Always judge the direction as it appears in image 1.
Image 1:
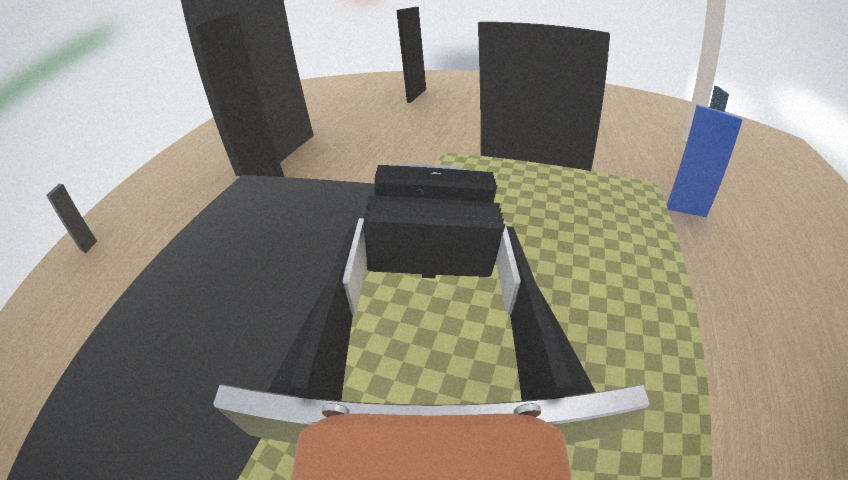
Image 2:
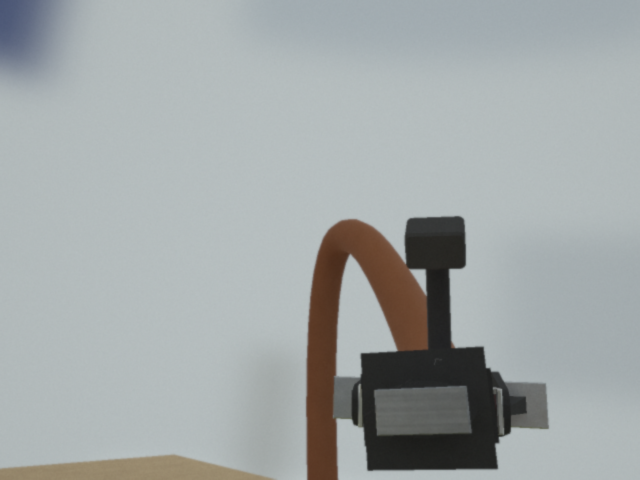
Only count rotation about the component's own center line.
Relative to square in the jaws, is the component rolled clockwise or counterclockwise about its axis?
clockwise

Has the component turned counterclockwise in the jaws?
no
